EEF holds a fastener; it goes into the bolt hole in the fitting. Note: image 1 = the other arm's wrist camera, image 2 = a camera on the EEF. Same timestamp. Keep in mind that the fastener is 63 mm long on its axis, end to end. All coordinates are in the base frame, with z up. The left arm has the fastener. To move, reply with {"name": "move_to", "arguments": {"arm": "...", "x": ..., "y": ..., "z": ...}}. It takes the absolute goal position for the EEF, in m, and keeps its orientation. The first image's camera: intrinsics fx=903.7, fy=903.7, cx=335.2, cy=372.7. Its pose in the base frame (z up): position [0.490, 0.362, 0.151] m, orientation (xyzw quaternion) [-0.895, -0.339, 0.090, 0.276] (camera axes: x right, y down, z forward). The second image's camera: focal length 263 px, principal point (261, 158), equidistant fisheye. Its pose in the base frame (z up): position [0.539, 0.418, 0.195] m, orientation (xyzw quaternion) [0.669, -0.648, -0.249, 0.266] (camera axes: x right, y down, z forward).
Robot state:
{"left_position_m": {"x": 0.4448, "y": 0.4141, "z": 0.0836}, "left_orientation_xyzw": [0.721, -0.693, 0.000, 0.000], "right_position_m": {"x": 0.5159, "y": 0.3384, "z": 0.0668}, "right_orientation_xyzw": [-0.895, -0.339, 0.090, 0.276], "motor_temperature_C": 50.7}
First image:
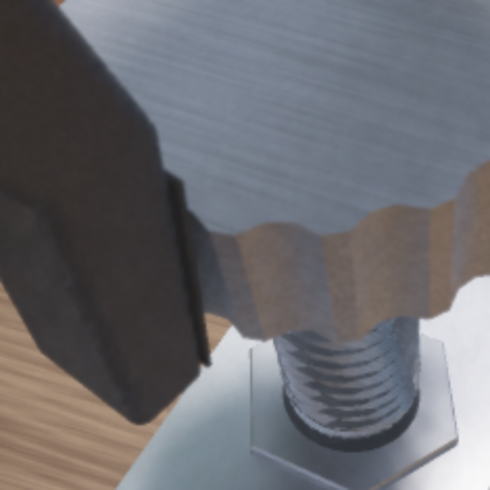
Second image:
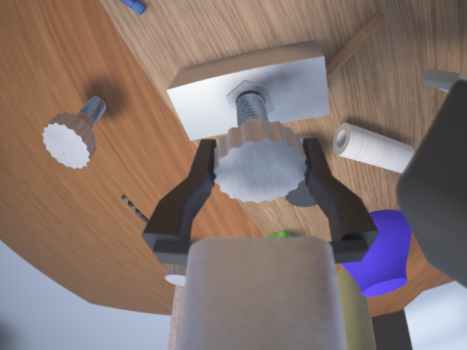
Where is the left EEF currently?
{"x": 0.4448, "y": 0.4141, "z": 0.0836}
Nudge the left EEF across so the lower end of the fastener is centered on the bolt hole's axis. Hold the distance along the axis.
{"name": "move_to", "arguments": {"arm": "left", "x": 0.4448, "y": 0.4140, "z": 0.0836}}
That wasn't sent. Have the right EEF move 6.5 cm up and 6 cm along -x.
{"name": "move_to", "arguments": {"arm": "right", "x": 0.4559, "y": 0.3384, "z": 0.1318}}
